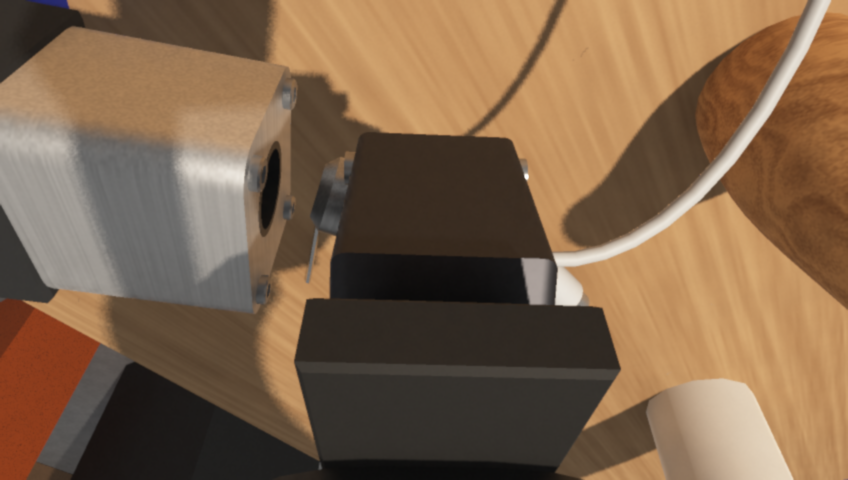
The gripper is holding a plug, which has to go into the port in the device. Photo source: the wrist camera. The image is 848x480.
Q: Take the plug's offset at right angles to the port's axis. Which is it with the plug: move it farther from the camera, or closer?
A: Move it closer to the camera, 2 mm.

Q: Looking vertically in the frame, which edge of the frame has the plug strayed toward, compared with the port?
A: The top edge

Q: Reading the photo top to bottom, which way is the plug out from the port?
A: Toward the top

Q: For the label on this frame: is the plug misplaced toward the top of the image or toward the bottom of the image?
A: Top

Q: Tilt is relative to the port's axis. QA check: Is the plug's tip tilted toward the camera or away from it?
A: The tip is tilted 6° toward the camera.

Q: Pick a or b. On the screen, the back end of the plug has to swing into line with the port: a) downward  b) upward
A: b

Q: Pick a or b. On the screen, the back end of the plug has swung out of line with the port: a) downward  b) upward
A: a

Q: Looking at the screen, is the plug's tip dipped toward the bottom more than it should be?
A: No
